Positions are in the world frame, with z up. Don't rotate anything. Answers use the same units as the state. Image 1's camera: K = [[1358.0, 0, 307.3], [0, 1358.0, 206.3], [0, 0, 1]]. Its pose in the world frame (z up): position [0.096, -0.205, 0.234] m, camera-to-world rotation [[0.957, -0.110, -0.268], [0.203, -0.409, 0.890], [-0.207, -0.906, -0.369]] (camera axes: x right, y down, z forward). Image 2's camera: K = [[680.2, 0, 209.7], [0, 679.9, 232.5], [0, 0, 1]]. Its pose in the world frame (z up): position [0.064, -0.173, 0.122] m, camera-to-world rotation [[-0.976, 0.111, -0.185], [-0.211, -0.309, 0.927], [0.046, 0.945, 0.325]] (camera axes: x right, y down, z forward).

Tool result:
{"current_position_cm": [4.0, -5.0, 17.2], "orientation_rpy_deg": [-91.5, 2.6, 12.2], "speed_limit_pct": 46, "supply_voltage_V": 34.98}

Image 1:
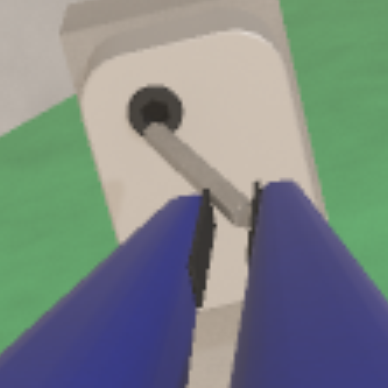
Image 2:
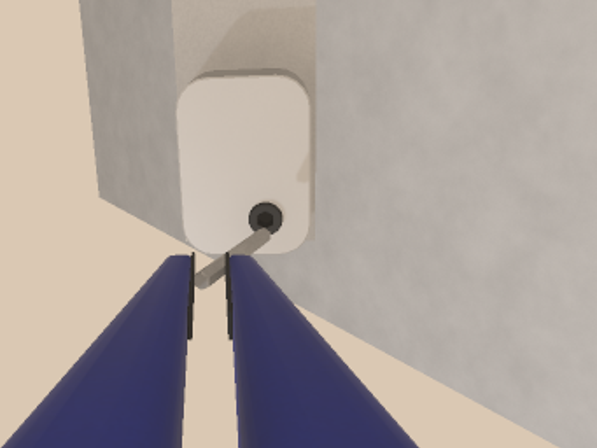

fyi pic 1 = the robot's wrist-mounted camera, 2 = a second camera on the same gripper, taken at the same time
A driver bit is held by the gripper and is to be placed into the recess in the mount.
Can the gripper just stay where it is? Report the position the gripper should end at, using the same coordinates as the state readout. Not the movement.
[4.0, -5.0, 17.2]
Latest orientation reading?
[-91.5, 2.6, 12.2]
